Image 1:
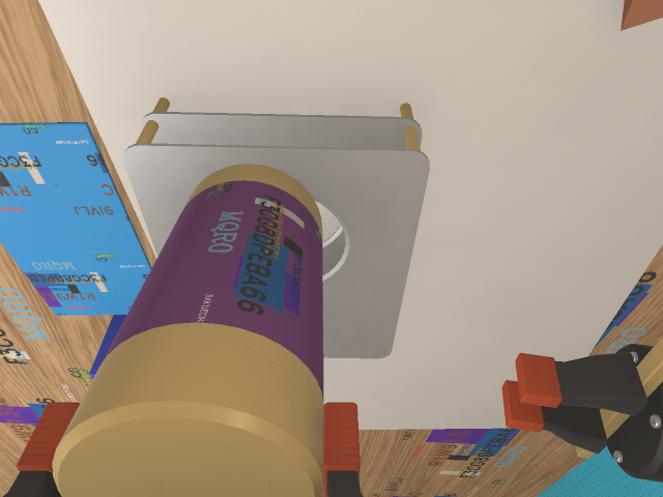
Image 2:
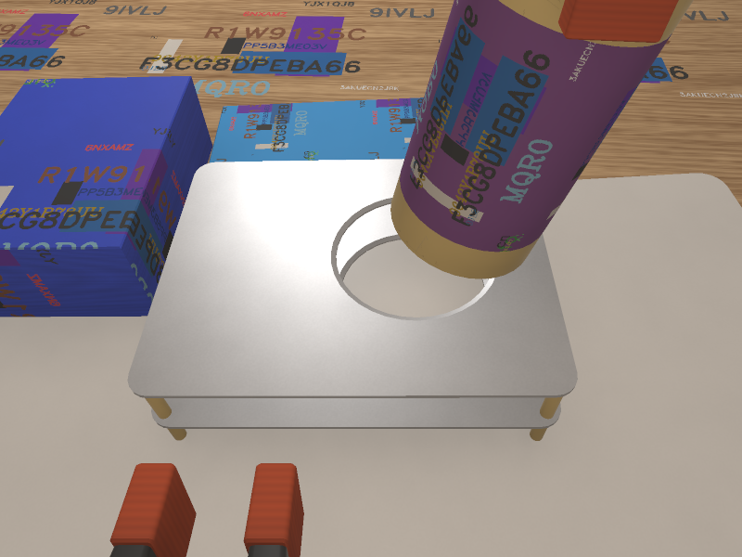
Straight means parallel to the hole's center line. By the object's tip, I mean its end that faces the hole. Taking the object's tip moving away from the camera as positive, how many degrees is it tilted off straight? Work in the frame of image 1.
13°
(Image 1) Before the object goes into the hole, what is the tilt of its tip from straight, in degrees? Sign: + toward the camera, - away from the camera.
-13°
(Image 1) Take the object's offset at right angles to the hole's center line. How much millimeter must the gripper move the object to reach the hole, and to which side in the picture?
11.1 mm to the right
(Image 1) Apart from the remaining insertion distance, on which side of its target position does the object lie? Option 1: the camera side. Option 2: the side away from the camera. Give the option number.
1
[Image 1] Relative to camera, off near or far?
Near
